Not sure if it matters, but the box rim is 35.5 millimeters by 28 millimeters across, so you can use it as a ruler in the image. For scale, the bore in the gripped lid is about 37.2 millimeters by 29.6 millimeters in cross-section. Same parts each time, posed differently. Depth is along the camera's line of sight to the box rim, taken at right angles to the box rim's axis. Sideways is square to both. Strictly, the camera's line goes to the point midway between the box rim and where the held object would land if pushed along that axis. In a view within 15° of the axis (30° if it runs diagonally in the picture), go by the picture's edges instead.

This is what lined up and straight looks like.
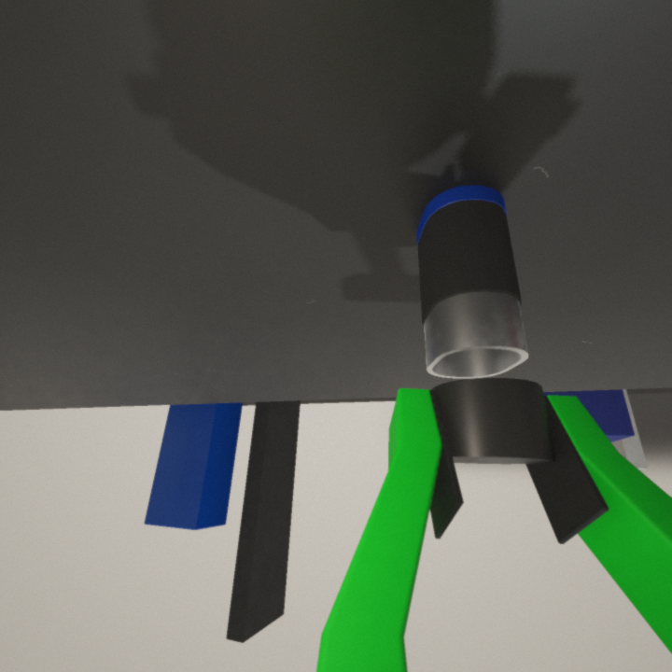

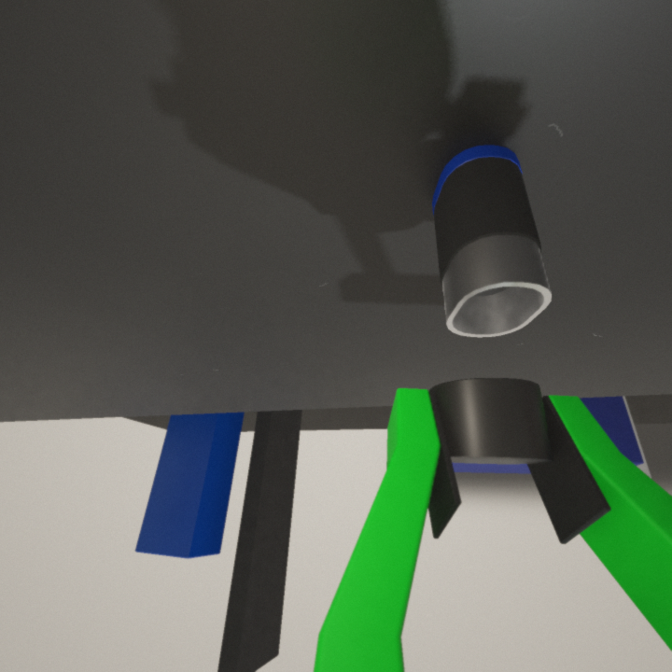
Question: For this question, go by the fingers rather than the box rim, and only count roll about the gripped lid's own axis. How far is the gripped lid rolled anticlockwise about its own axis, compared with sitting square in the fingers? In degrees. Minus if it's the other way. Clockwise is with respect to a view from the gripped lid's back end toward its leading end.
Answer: 7.1
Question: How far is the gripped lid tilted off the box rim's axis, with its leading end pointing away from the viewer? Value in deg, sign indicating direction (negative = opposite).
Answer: -4.4
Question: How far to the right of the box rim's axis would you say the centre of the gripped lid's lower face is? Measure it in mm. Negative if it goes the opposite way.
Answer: -9.0
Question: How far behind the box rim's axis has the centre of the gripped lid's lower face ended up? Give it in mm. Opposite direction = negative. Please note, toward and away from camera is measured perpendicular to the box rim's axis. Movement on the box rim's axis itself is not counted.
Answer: 5.6
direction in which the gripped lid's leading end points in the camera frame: [0.04, -0.93, 0.37]

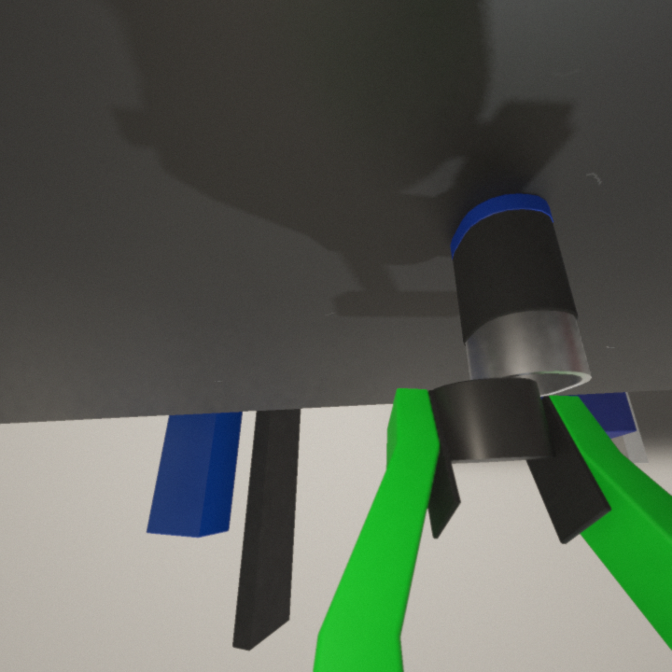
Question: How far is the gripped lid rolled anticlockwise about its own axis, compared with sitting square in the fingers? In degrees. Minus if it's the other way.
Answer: 4.4
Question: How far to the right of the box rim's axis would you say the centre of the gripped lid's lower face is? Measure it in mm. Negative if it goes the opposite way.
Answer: -15.1
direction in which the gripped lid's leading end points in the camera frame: [-0.04, -0.93, 0.38]

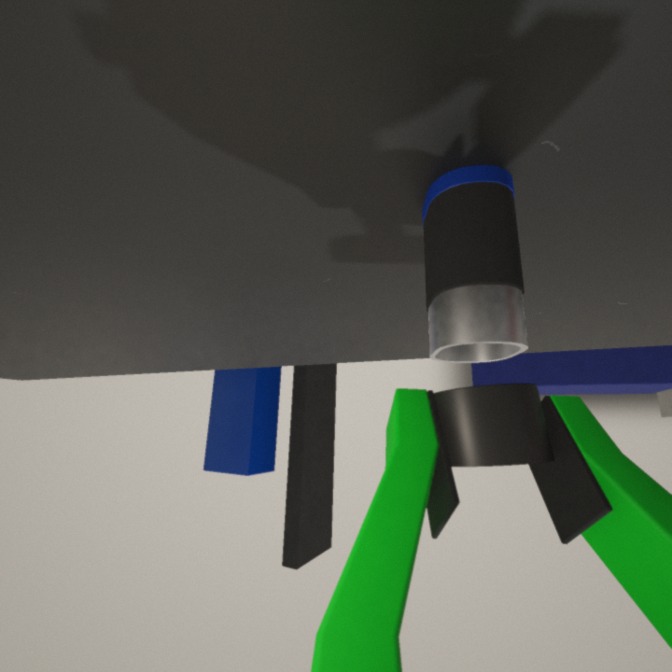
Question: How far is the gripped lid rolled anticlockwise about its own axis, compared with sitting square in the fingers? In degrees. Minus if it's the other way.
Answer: 6.9
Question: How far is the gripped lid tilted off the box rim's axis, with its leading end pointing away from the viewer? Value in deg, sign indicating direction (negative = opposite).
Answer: 0.9
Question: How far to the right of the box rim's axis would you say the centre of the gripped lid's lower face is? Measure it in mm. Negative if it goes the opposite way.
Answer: -1.0
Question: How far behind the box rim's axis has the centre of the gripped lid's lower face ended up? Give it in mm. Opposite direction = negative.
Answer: -3.1
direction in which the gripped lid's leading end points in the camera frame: [-0.06, -0.95, 0.29]
